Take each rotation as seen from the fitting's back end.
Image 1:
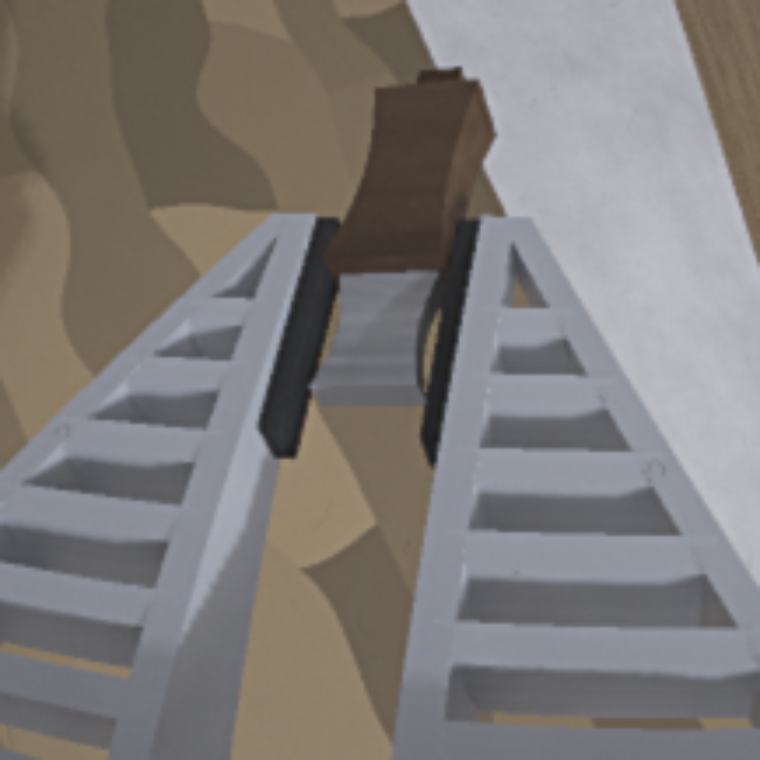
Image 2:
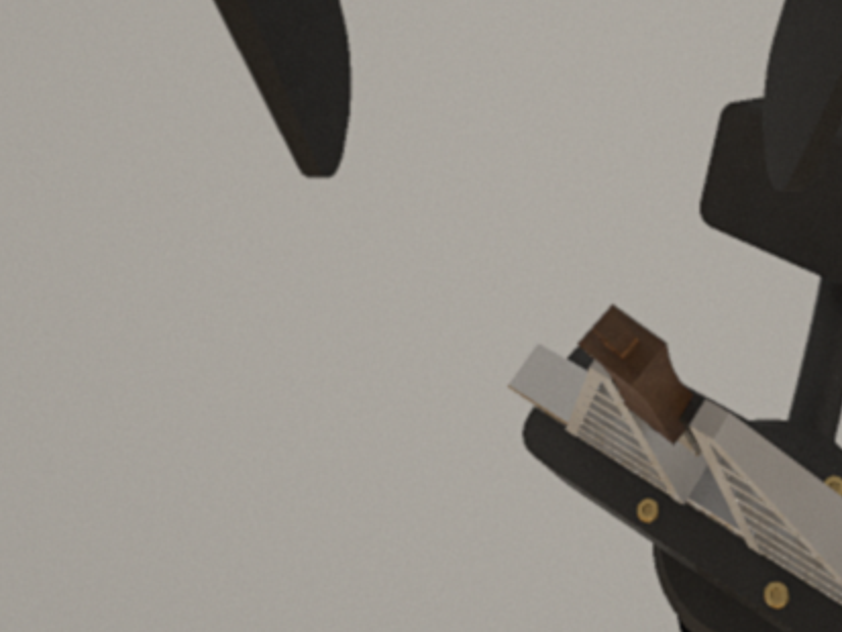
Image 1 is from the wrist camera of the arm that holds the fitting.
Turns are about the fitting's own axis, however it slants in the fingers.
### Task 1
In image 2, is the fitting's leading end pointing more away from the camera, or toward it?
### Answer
Toward
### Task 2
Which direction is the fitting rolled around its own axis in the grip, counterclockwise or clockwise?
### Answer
Counterclockwise
